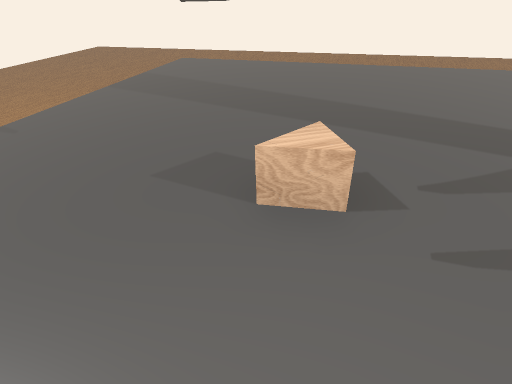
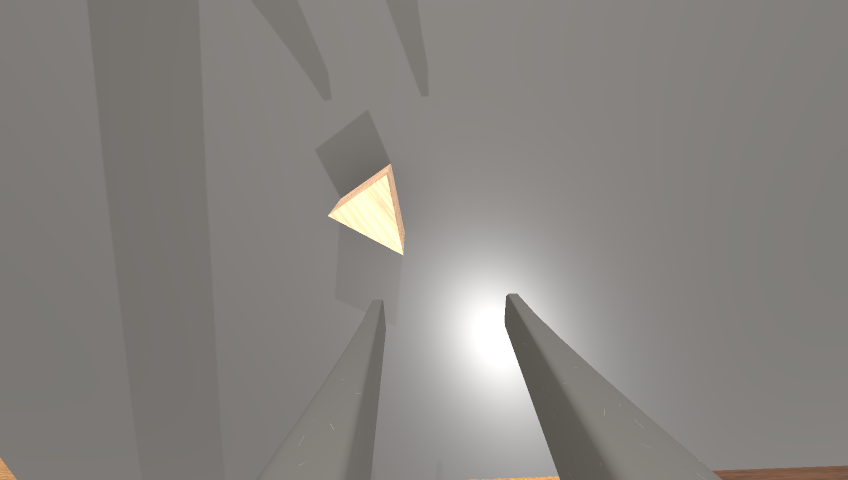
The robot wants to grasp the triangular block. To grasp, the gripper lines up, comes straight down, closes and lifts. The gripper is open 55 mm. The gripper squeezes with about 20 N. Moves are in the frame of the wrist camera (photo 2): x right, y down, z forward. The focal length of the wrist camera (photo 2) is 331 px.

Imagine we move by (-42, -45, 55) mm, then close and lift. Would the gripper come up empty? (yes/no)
yes
